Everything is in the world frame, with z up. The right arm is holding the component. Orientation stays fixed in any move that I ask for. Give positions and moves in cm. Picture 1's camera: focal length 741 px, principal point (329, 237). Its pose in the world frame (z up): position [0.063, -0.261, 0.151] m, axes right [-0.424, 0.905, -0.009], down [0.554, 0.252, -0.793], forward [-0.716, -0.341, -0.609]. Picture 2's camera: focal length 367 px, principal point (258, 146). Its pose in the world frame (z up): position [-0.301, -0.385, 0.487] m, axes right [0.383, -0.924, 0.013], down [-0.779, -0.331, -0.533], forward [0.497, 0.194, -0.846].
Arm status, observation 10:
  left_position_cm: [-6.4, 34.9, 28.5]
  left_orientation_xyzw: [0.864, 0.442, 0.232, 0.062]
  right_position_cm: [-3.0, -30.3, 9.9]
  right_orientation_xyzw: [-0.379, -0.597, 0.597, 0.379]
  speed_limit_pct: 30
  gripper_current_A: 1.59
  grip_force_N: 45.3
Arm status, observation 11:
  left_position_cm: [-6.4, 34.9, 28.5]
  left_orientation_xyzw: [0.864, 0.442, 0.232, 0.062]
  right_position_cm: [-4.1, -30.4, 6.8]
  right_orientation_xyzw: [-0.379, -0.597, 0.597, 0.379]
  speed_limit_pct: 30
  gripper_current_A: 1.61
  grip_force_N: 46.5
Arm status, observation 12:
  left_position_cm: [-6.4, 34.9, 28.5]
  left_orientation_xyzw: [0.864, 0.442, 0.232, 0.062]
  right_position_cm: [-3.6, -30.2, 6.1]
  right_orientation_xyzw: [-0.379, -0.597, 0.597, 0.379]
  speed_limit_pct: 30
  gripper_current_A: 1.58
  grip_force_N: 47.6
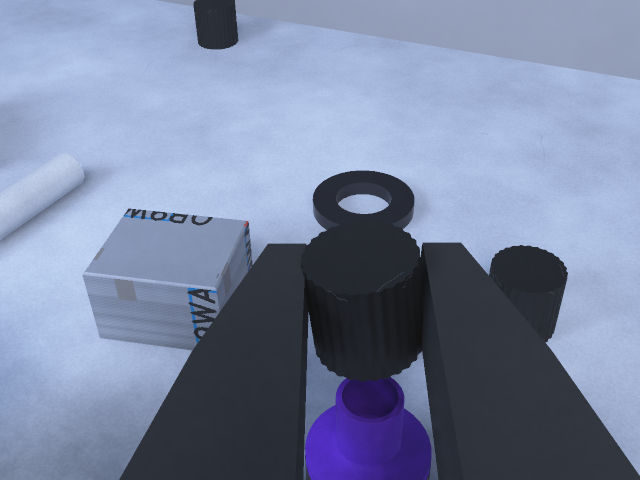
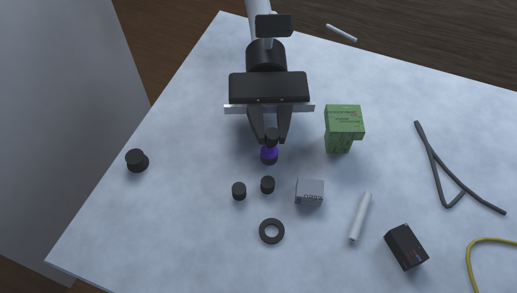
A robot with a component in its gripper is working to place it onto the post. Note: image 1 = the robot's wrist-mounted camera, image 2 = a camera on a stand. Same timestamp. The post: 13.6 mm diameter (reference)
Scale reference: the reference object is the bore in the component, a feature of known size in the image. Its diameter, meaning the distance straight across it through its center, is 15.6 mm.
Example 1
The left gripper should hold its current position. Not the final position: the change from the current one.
[0.0, 0.0, 0.0]
